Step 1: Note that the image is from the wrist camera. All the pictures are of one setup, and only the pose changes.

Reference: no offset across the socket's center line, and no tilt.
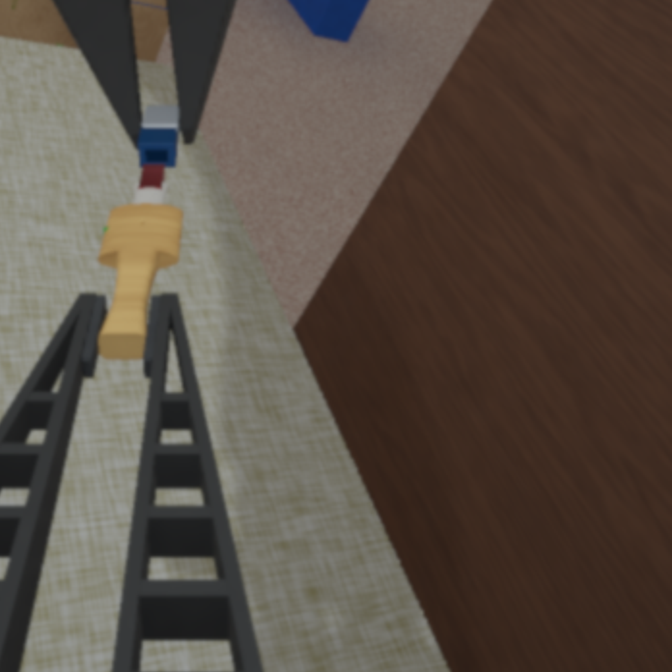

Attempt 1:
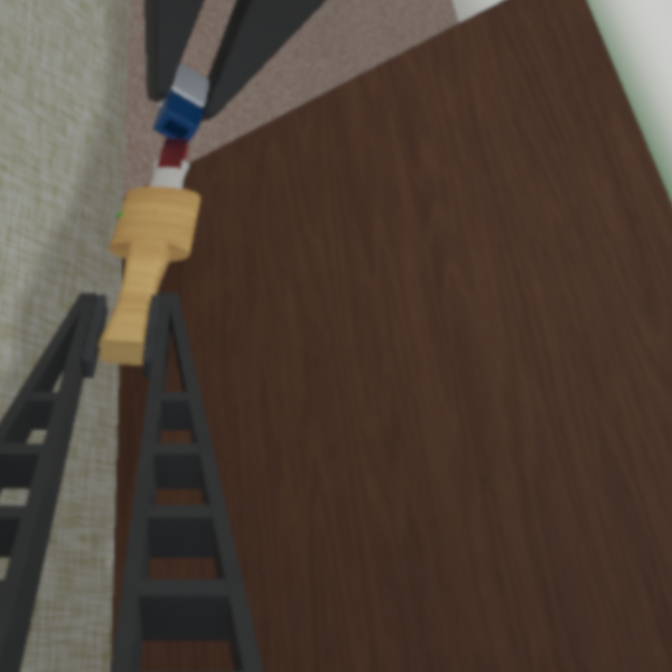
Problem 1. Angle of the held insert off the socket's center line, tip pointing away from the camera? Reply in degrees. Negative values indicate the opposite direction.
0
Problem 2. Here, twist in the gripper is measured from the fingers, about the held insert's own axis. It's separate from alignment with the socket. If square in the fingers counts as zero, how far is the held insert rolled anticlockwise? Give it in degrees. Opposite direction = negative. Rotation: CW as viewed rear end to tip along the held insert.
0
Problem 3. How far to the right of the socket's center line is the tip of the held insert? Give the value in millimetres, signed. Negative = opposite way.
1.0
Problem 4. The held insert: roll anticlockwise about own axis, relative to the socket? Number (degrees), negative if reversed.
32
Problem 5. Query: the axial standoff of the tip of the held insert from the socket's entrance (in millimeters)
4.4 mm
